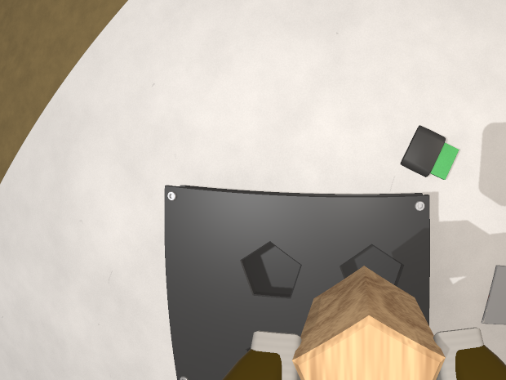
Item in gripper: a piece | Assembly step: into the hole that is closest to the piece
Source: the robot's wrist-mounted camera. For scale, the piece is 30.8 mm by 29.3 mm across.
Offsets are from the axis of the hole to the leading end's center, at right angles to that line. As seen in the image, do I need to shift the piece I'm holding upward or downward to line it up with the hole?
downward

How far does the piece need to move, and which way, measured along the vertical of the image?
9.8 mm toward the bottom

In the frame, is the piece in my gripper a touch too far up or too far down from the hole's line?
up

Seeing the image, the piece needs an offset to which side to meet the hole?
The right

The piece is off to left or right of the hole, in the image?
Left
